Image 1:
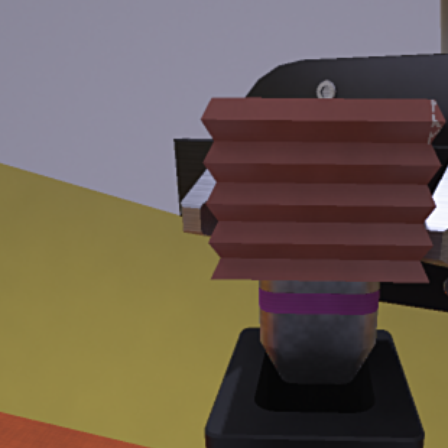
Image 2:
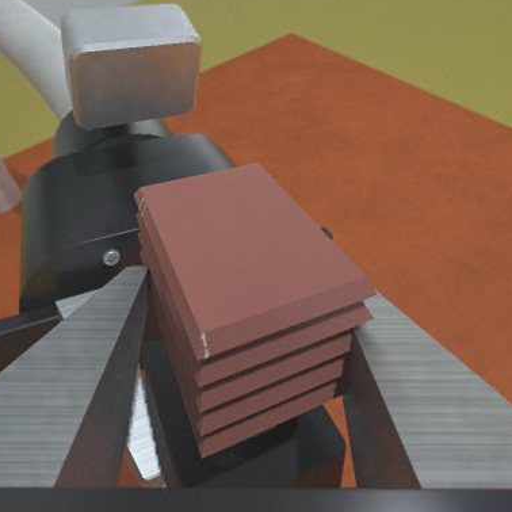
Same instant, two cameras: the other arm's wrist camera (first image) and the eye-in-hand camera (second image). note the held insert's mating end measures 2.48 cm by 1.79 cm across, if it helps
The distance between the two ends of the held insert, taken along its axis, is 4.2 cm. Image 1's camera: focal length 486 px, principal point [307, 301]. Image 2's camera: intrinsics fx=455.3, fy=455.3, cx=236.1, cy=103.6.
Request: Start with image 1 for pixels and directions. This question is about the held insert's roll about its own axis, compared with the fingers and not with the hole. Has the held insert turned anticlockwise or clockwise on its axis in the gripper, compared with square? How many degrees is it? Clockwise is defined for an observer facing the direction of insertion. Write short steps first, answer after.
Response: Across its tip, its midline runs from [283, 359] to [350, 360]
Square in the fingers, that would run from [287, 353] to [349, 367]
So it's rolled about 23° anticlockwise
Final answer: 23° anticlockwise

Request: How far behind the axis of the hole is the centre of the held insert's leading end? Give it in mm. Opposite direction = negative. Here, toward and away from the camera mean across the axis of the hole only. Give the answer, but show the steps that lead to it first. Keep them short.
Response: Image 1: tip at [317, 360], hole at [315, 370]
Image 2: tip at [236, 398], hole at [234, 390]
Let g be the gap along the axis, d the offset away from image 1's camera, and s the offset to the right in image 1
s ≈ 0.4 mm
In image 1 it looks 1.9 mm out along the axis: 0.88 g + 0.48 d = 1.9
In image 2 it looks -1.3 mm out along the axis: 0.59 g - 0.75 d - 0.31 s = -1.3
Solving: g = 0.9 mm, d = 2.3 mm
Final answer: 2.3

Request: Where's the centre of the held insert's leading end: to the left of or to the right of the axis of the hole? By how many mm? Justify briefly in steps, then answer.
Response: Tip at [317, 360], hole at [315, 370]
Gap along the axis ≈ 0.9 mm
Pushed straight in, it lands at [317, 364]
Its miss has a component of 2.0 px to the right
Scale that way ≈ 5.67 px/mm
Offset = 2.0 / 5.67 = 0.4 mm
Final answer: 0.4 mm right
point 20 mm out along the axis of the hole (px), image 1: [316, 259]
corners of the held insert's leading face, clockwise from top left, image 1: [286, 340], [348, 341], [354, 384], [280, 382]
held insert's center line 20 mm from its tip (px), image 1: [319, 250]
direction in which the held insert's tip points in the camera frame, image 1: [-0.01, 0.94, 0.35]
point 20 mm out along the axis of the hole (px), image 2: [233, 318]
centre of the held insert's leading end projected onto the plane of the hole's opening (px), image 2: [236, 401]
